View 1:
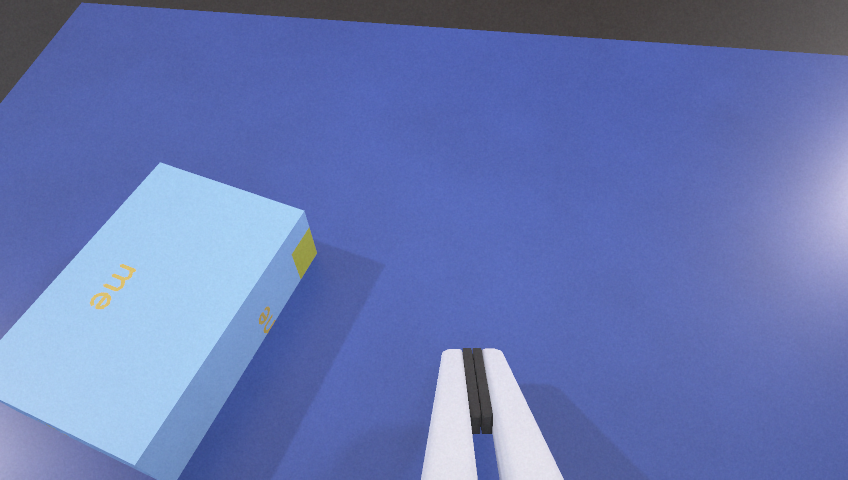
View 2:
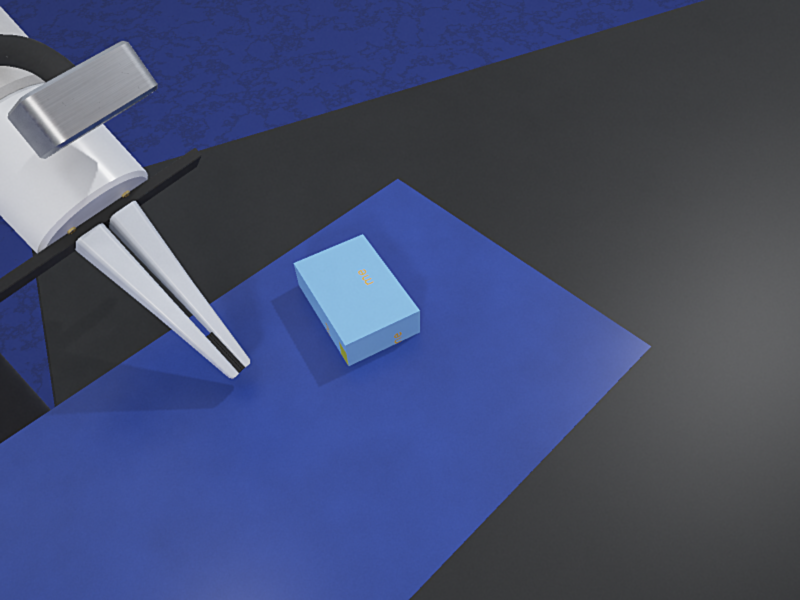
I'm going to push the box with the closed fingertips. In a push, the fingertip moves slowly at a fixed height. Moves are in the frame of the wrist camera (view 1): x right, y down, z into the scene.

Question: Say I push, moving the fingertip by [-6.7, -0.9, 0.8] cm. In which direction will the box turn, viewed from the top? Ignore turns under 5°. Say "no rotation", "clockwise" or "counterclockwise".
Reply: no rotation

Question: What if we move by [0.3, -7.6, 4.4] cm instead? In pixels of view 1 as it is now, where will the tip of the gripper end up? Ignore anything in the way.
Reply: [469, 91]

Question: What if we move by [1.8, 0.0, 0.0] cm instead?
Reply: [546, 355]

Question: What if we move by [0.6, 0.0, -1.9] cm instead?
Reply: [505, 373]

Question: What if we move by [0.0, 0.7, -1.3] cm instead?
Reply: [476, 400]
